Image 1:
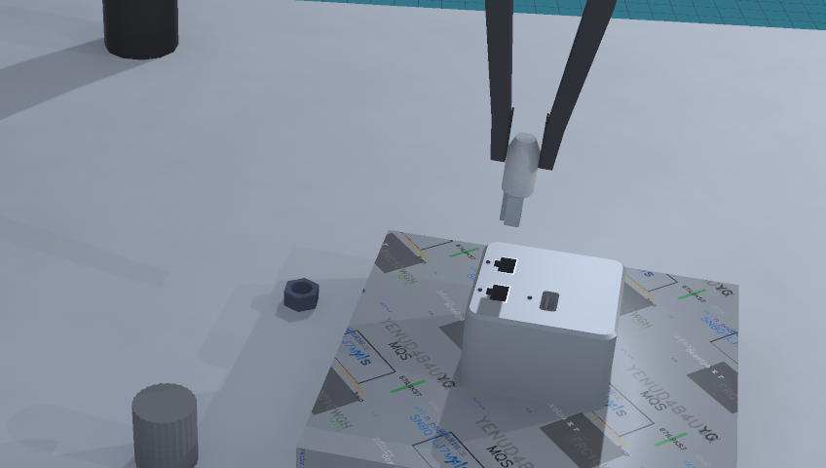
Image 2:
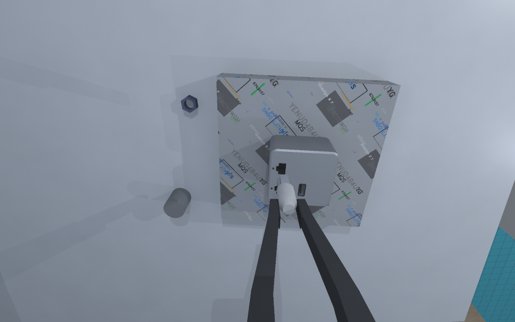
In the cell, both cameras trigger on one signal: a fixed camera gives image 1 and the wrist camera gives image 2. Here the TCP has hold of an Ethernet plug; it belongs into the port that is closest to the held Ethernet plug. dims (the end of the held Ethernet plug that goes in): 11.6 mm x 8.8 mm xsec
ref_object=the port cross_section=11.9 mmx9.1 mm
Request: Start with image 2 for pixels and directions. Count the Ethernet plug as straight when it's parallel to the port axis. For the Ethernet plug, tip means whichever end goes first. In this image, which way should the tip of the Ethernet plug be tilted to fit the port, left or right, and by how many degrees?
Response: Right, 3 degrees
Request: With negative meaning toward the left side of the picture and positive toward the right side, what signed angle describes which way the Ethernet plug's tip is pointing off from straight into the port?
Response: -3°
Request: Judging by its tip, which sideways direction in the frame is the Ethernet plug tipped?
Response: Left
